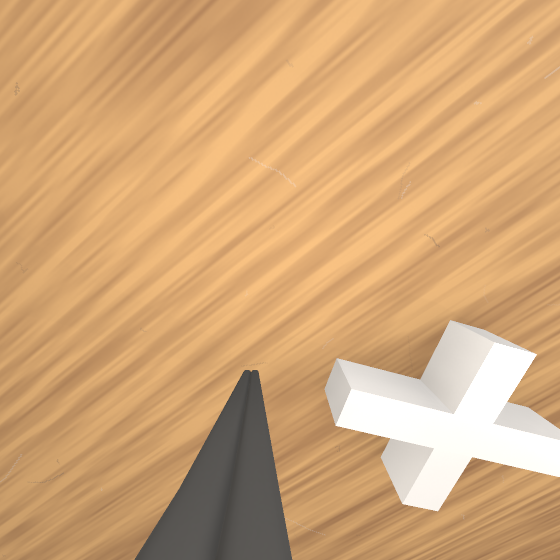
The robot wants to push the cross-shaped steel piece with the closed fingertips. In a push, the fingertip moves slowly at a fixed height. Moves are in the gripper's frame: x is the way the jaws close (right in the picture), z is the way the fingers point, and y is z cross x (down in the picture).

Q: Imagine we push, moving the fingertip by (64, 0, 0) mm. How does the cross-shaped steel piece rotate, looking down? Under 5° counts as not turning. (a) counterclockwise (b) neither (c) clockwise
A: c
